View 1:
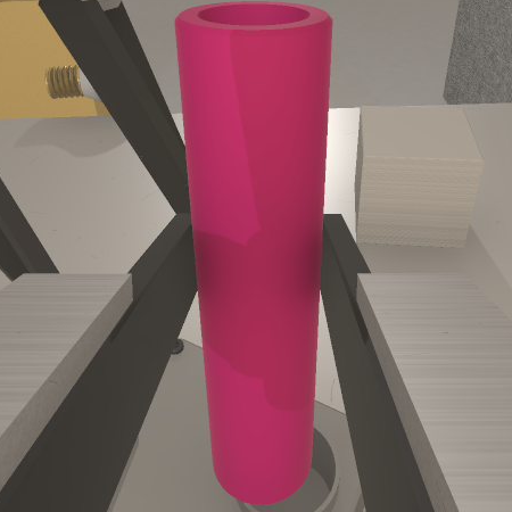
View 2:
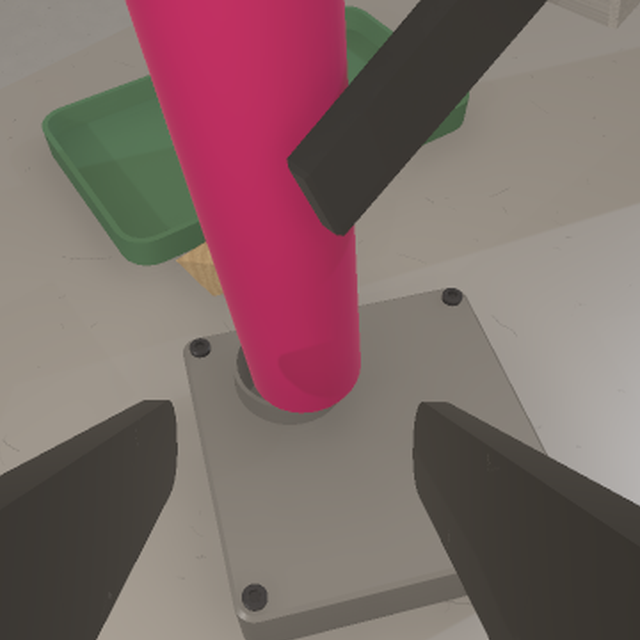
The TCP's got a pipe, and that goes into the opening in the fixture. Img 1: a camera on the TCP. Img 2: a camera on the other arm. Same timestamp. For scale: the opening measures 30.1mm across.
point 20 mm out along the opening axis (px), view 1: [285, 429]

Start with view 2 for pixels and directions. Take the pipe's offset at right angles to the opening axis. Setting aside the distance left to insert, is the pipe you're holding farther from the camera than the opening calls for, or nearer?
Nearer

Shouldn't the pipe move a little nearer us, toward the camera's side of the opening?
No
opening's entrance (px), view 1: [286, 465]
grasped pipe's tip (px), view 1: [262, 454]
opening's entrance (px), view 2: [289, 360]
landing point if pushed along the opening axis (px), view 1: [263, 464]

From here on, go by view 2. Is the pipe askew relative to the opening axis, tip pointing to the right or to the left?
right

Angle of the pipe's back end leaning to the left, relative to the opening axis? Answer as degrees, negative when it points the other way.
+6

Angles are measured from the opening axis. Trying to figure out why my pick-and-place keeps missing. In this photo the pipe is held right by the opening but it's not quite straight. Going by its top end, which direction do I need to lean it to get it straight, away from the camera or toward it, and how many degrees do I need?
Away from the camera, 4°

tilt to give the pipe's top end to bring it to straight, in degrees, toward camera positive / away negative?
-4°
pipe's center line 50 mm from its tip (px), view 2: [280, 231]
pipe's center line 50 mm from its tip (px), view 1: [260, 328]
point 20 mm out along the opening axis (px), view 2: [288, 313]
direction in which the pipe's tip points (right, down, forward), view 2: [0.13, 0.45, 0.88]
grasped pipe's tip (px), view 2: [305, 364]
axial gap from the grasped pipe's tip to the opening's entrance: 5.7 mm
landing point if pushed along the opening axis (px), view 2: [305, 376]

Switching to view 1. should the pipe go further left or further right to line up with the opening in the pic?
further right
